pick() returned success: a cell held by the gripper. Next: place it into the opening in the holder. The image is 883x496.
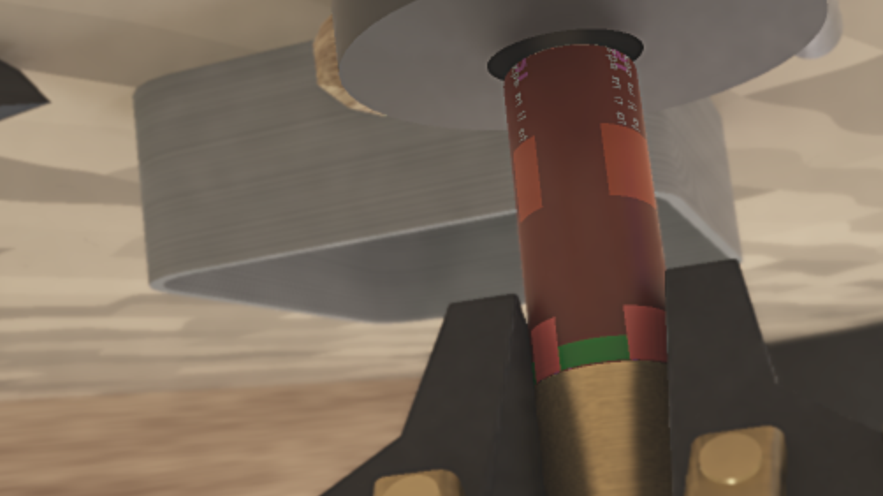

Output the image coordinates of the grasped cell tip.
[569, 78]

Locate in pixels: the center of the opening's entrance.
[565, 58]

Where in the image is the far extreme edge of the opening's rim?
[568, 83]

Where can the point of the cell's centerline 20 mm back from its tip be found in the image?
[591, 251]

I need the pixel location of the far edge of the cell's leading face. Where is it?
[574, 110]

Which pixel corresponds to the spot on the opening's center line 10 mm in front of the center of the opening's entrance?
[577, 150]

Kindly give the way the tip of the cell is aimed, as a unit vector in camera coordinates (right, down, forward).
[-0.11, -0.94, 0.33]

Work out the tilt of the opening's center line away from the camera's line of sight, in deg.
71

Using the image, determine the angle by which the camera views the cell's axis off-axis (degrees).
60

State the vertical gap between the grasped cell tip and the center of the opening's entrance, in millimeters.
1.5

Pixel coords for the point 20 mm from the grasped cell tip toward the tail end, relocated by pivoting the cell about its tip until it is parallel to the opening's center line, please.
[594, 261]

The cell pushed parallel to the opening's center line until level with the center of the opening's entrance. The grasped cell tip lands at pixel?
[568, 64]

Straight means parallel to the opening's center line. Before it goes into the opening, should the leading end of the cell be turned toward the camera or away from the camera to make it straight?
toward

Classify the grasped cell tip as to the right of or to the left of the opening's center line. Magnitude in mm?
0.2 mm right

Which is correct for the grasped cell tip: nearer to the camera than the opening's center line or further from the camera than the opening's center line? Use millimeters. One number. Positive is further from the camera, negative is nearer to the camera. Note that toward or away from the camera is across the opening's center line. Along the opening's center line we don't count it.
2.0

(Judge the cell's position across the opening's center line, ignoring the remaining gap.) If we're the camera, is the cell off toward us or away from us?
away from us
